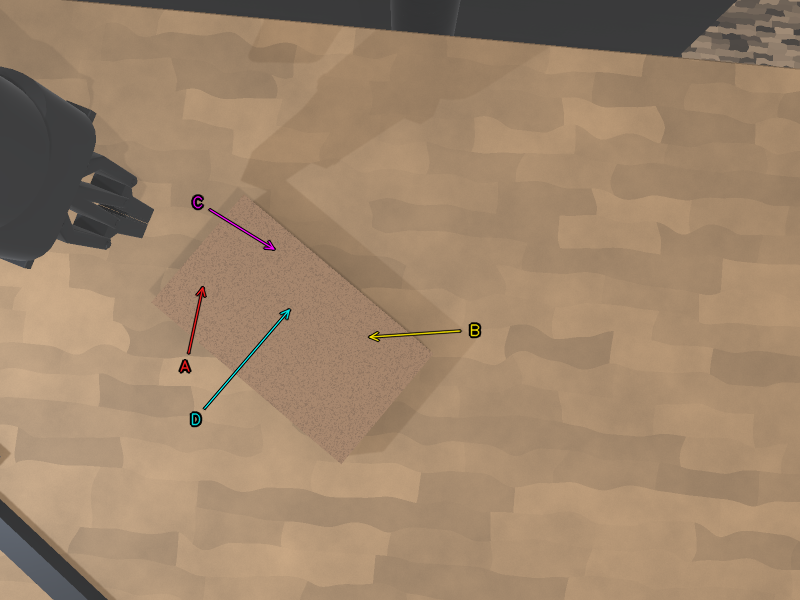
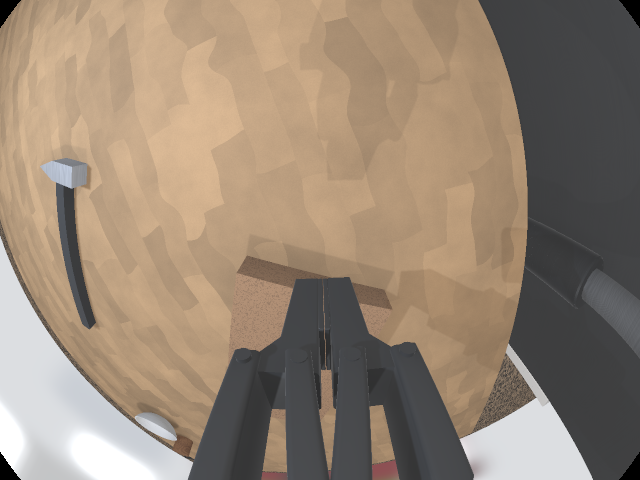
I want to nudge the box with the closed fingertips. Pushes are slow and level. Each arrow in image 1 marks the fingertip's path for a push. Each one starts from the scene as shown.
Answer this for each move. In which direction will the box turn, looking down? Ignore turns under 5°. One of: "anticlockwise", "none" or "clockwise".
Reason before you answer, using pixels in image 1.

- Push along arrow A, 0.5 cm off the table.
Center of mass: (295, 327)
Path: (188, 353) to (202, 287)
Looking along the push, its line passes 8.6 cm left of the center of mass.
Pushing on the left turns it clockwise.
Answer: clockwise

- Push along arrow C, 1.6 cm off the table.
Center of mass: (295, 327)
Path: (209, 209) to (273, 248)
Looking along the push, its line passes 4.6 cm left of the center of mass.
Pushing on the left turns it clockwise.
Answer: clockwise
